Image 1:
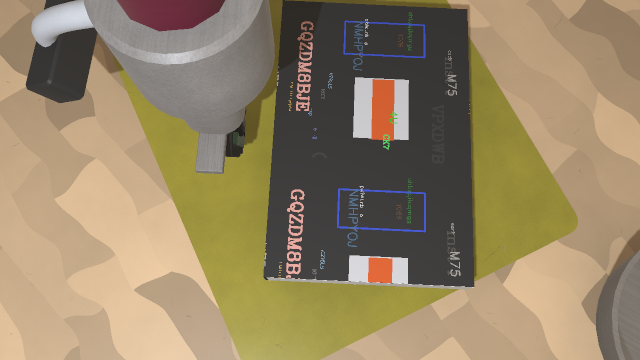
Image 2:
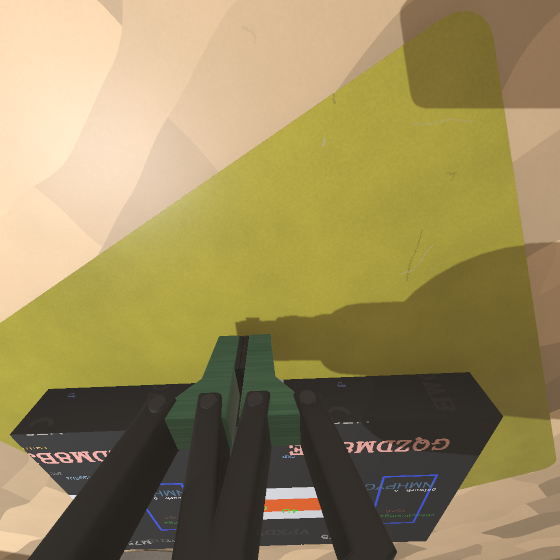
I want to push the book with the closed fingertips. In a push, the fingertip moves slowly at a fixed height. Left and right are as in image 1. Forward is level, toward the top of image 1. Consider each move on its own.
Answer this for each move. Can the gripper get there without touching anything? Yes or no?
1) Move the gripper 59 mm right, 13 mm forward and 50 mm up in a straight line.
Yes
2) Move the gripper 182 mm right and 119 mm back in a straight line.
No
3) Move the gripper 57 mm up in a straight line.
Yes
